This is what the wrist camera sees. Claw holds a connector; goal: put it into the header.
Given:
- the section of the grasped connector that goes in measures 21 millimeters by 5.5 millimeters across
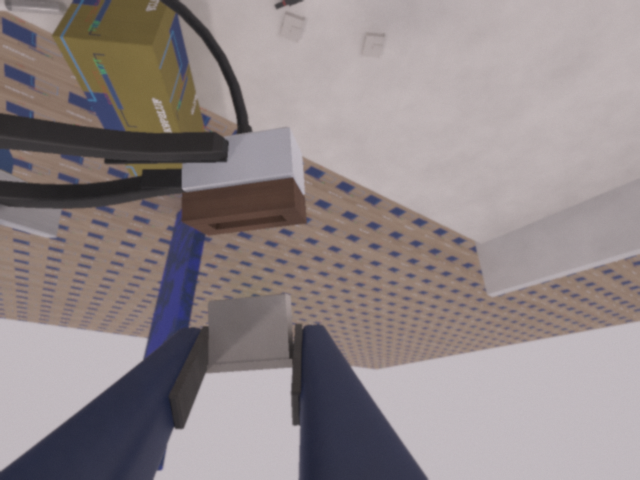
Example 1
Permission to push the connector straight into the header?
Yes. It's lined up and straight, so slide it straight in.
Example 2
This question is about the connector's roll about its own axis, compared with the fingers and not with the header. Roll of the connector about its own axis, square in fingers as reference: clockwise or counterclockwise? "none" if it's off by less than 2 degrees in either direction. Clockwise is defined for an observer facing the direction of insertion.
Counterclockwise
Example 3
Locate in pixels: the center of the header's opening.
(247, 222)
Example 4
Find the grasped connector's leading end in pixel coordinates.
(249, 297)
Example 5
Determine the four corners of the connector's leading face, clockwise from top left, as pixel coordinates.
(208, 300), (285, 293), (290, 294), (217, 301)
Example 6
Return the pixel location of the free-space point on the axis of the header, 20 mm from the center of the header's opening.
(249, 294)
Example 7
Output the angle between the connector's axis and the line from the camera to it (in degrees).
84.5
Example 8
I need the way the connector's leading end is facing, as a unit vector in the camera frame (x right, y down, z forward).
[-0.08, -0.97, 0.24]
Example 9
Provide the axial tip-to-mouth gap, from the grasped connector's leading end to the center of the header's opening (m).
0.0210
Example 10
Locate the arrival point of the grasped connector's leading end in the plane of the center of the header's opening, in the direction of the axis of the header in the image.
(247, 222)
